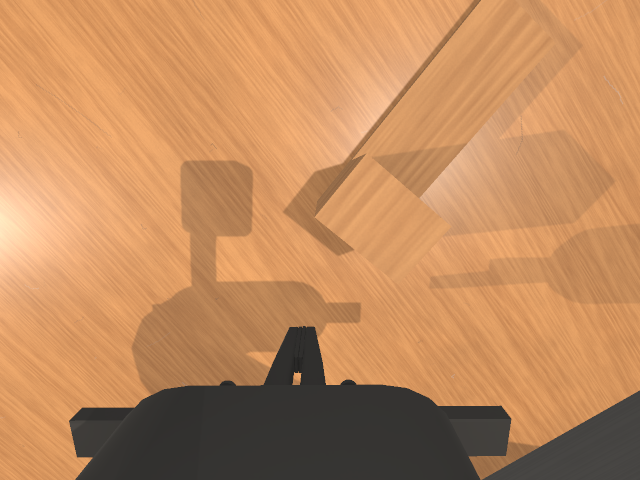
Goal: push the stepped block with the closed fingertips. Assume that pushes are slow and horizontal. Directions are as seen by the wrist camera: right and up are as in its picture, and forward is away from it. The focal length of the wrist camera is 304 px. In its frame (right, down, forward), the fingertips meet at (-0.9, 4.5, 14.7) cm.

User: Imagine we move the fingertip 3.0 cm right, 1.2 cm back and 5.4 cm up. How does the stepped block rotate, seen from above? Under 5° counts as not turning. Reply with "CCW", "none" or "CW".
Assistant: none

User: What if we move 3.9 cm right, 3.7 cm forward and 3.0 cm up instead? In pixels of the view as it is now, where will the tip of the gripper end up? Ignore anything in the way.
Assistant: (369, 264)

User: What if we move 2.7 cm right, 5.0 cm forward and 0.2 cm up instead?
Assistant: (348, 307)

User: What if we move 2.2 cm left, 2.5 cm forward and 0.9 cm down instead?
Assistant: (265, 335)

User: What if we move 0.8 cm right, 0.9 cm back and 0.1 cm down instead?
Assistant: (318, 342)

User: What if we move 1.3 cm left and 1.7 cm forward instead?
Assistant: (279, 323)

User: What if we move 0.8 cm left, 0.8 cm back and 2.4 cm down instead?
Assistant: (284, 390)

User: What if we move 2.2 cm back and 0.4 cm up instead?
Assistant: (300, 339)
